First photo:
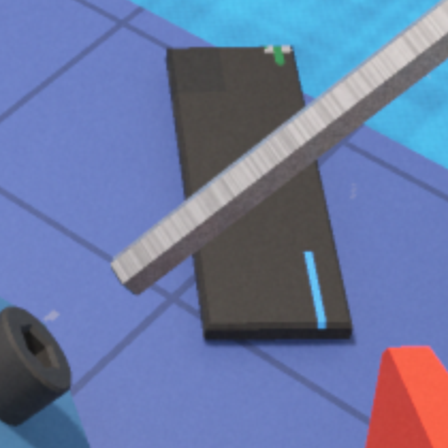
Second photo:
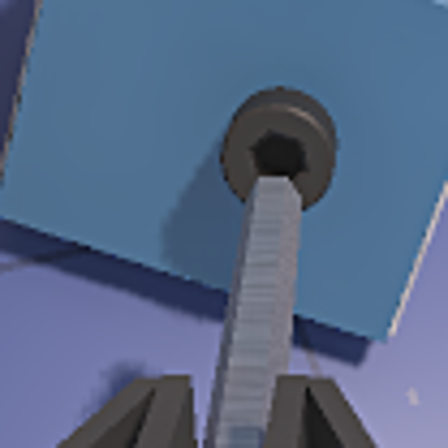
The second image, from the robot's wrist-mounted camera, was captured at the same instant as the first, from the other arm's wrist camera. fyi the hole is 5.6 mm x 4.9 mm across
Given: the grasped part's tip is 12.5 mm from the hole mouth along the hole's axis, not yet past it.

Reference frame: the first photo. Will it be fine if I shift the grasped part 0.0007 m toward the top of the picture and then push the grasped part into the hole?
No. That move goes the wrong way. Twist the grasped part 20 deg clockwise, as seen from its tail end. Shift the grasped part 0.0007 m toward the bottom of the picture. Then slide it straight in.
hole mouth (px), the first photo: (39, 347)
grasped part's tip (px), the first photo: (123, 278)
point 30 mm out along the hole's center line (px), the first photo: (259, 187)
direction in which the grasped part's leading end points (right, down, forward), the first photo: [-0.71, 0.58, 0.41]
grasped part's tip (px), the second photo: (274, 198)
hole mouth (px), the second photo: (277, 162)
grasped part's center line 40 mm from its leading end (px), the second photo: (250, 384)
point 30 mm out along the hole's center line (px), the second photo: (250, 268)
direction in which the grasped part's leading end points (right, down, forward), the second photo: [-0.05, -0.50, 0.86]
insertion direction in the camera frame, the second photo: [-0.01, -0.49, 0.87]
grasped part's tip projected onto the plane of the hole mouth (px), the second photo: (283, 159)
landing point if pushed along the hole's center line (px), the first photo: (36, 341)
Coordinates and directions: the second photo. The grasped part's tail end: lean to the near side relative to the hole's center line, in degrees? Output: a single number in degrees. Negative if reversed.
0
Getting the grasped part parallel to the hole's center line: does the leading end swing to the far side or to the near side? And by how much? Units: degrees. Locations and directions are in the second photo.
0 deg
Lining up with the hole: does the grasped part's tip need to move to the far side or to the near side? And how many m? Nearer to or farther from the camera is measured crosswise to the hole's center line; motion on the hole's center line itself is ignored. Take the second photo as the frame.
far side, 0.0004 m
